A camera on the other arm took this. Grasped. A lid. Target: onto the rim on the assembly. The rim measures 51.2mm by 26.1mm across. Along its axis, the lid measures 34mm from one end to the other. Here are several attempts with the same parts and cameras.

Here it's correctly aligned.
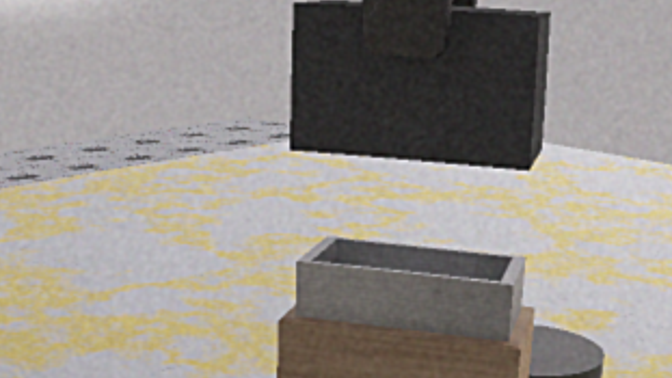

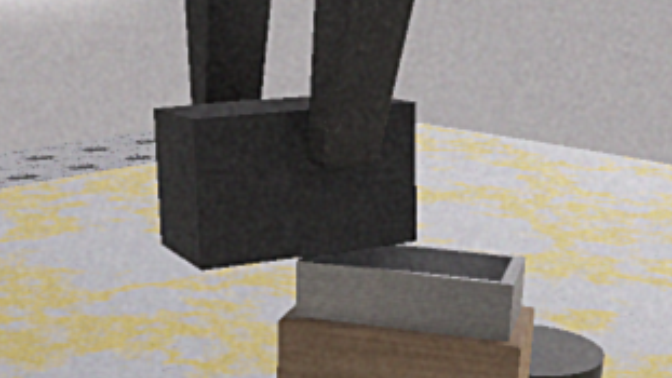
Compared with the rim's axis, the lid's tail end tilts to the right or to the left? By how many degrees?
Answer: 3° left

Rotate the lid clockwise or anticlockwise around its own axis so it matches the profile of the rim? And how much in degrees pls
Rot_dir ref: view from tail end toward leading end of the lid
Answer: 42° clockwise

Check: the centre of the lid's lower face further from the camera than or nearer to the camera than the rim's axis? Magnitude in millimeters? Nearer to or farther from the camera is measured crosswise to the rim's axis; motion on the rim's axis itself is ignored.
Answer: 2 mm further

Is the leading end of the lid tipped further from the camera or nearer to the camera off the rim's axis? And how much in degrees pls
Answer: 1° nearer

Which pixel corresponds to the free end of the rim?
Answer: (414, 258)

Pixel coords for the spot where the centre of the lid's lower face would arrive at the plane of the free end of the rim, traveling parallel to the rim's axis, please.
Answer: (287, 251)

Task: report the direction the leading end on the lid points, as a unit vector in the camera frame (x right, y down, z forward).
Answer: [0.03, 0.96, 0.28]

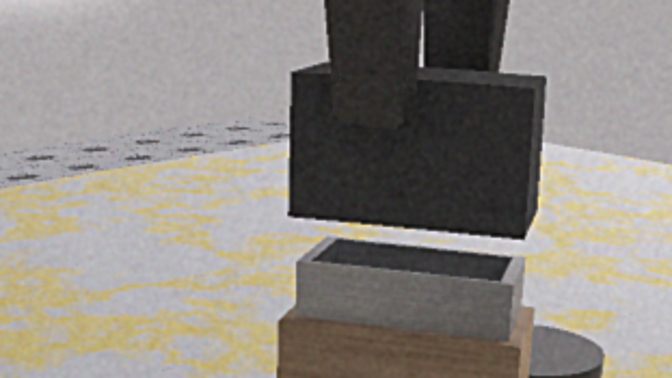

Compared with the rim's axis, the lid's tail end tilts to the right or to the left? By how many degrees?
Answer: 0°

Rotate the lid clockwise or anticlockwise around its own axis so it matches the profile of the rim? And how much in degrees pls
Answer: 0°

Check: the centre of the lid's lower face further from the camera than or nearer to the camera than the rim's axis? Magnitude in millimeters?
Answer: 0 mm

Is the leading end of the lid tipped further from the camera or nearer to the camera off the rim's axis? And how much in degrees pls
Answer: 0°

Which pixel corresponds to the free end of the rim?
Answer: (414, 258)

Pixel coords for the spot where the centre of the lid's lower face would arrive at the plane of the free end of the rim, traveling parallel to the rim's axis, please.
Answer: (414, 258)

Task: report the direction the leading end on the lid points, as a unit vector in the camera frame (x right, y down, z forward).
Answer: [-0.02, 0.95, 0.30]

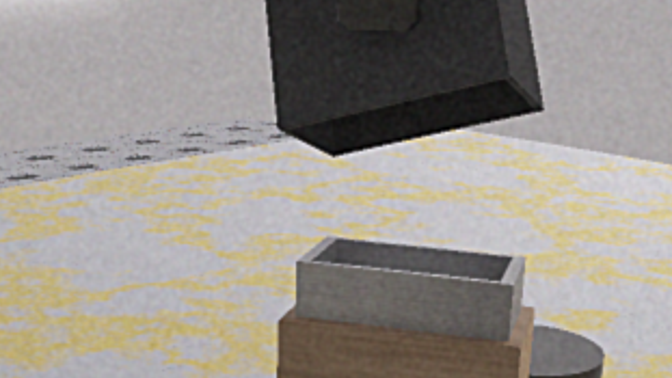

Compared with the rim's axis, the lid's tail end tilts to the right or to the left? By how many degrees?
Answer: 10° left

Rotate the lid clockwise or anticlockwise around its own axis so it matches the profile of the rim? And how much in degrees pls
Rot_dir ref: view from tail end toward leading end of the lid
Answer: 8° anticlockwise

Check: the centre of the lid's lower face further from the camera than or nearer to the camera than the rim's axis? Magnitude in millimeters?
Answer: 5 mm nearer

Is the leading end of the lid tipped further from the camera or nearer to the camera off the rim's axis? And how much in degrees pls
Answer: 26° nearer

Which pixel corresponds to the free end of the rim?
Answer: (414, 258)

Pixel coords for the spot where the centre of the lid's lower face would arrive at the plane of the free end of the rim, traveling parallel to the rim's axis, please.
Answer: (406, 264)

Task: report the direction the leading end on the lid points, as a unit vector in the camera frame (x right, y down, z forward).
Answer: [0.10, 0.98, -0.15]

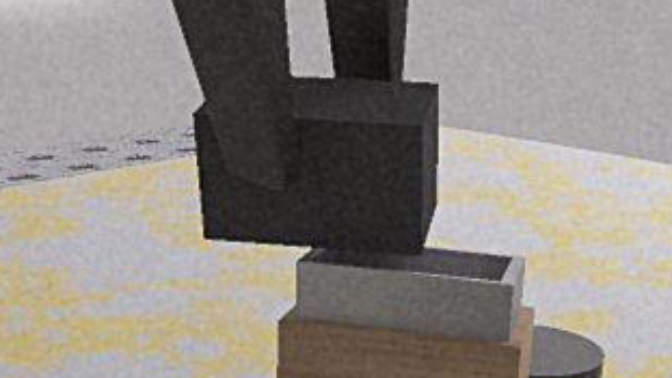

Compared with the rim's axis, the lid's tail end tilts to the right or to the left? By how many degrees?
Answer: 3° left

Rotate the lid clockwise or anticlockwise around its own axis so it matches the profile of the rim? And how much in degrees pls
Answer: 4° clockwise

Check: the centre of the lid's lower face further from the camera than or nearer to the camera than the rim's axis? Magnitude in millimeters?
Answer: 18 mm further

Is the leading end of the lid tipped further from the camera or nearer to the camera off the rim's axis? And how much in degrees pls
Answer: 13° further

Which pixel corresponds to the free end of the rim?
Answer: (414, 258)

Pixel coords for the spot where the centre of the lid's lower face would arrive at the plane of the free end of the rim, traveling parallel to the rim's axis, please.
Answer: (323, 236)

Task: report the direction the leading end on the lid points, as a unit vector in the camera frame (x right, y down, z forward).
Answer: [0.04, 0.86, 0.51]

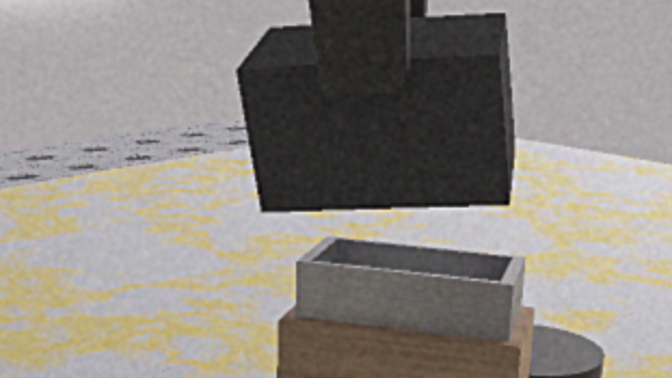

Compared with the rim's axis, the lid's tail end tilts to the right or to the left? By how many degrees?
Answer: 8° left

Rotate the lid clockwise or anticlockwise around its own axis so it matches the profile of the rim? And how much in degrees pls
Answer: 4° clockwise

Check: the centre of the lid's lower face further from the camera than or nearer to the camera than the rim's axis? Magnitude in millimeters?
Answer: 10 mm nearer

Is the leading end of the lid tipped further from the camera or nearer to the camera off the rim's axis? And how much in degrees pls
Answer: 14° further

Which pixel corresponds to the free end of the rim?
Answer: (414, 258)

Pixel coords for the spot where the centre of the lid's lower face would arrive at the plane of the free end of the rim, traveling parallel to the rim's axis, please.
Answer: (388, 268)

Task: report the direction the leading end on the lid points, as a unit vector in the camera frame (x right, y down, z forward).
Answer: [0.14, 0.85, 0.50]

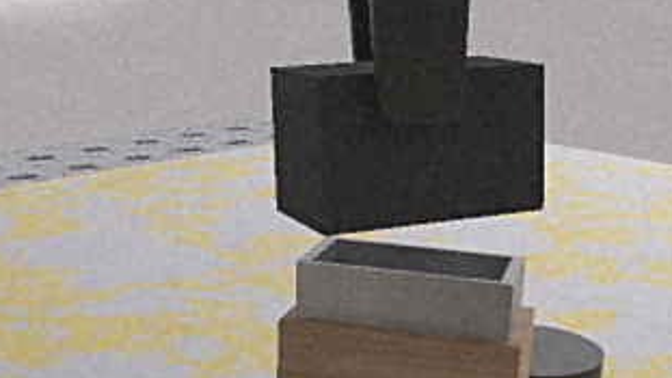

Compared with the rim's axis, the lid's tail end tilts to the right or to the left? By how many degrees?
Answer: 4° left

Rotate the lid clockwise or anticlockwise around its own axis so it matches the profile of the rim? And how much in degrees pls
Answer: 38° clockwise

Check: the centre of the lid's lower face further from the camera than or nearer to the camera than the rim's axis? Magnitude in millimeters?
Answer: 6 mm nearer

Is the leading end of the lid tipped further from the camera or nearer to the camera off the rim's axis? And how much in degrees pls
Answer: 0°

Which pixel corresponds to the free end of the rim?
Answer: (414, 258)

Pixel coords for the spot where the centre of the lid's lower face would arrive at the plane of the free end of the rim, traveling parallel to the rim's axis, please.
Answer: (406, 265)

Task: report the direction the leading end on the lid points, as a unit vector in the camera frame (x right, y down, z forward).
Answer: [0.04, 0.96, 0.29]

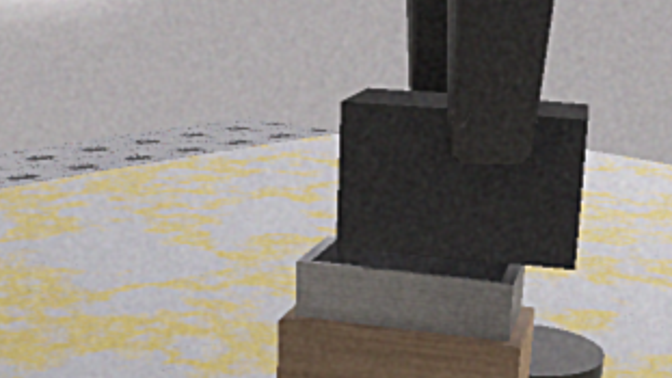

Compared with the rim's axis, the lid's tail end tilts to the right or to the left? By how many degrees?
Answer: 0°

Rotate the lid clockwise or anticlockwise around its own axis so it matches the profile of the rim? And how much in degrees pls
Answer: 2° clockwise

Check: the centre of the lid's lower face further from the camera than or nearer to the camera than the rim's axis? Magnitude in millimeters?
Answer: 1 mm nearer

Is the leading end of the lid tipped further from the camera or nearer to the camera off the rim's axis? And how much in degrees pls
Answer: 0°

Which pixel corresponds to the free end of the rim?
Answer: (414, 258)

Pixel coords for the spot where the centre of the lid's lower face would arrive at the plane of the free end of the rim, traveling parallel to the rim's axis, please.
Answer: (460, 263)

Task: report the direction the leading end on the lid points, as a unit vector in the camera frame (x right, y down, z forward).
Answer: [-0.03, 0.95, 0.30]
